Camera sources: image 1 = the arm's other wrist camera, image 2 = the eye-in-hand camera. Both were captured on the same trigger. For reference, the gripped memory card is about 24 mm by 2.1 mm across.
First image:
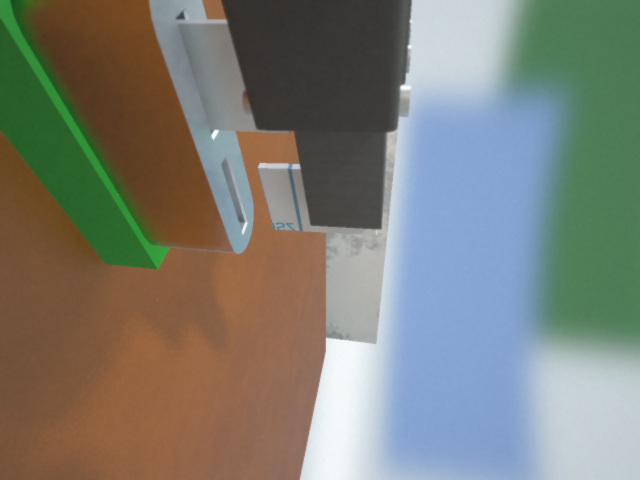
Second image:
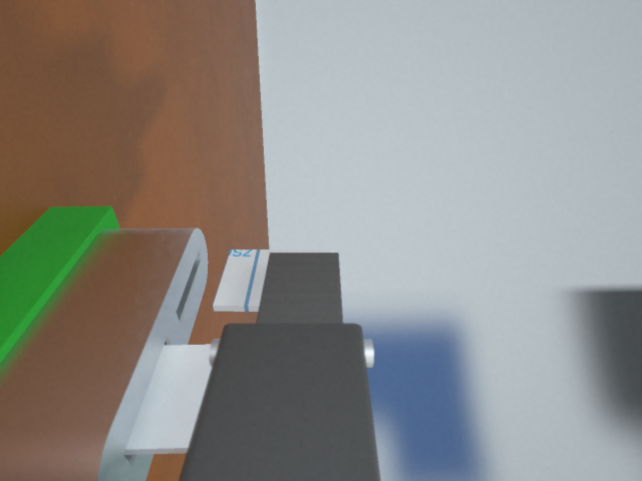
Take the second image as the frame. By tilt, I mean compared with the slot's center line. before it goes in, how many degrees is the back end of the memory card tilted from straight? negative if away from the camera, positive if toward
+2°
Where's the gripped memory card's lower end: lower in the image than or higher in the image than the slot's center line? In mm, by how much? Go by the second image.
1 mm higher
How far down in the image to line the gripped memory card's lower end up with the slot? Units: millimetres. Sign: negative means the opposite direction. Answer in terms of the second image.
1
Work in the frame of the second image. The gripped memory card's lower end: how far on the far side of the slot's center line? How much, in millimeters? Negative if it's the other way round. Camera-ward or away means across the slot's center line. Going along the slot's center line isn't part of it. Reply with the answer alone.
0
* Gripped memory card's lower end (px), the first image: [266, 198]
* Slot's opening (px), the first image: [235, 196]
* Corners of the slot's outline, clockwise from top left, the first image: [227, 155], [246, 222], [243, 232], [222, 165]
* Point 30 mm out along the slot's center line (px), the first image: [338, 203]
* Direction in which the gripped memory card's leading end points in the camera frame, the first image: [-0.98, -0.06, 0.17]
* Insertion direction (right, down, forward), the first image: [-0.99, -0.08, 0.15]
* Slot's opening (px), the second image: [191, 283]
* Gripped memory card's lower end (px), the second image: [222, 277]
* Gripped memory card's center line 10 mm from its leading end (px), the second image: [256, 277]
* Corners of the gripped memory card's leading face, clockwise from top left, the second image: [229, 249], [230, 254], [213, 311], [211, 305]
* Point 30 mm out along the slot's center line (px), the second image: [295, 281]
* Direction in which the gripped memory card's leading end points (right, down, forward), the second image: [-1.00, 0.00, 0.01]
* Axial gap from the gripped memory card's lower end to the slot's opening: 9 mm
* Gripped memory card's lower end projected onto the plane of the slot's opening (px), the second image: [191, 278]
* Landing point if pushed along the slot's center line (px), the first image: [237, 196]
